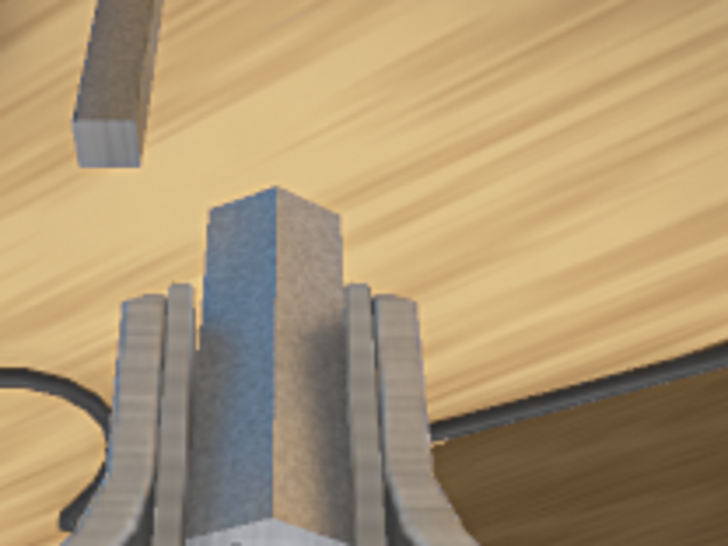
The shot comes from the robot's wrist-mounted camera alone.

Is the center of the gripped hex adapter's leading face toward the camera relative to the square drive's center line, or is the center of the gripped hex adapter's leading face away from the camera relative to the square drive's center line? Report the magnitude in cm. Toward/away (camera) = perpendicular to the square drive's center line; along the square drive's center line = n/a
0.73 cm away
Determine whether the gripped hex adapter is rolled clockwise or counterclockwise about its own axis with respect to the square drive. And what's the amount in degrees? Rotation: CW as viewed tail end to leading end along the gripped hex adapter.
5° clockwise
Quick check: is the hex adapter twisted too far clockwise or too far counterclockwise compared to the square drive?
clockwise
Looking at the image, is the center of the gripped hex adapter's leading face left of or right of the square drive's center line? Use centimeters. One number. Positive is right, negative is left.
1.74
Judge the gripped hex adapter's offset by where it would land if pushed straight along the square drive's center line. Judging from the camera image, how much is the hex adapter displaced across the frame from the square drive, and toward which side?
17.4 mm toward the right
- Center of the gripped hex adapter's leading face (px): (272, 235)
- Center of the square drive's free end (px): (106, 145)
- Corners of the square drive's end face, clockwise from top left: (70, 121), (135, 121), (141, 168), (78, 168)
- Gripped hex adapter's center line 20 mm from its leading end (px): (270, 402)
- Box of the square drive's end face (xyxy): [70, 121, 141, 168]
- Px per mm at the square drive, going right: 10.2
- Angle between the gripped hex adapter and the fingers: 6°
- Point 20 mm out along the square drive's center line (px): (79, 301)
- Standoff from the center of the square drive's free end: 0.34 cm
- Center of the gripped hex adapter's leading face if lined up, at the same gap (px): (102, 169)
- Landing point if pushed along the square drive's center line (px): (273, 212)
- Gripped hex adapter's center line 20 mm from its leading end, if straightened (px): (269, 399)
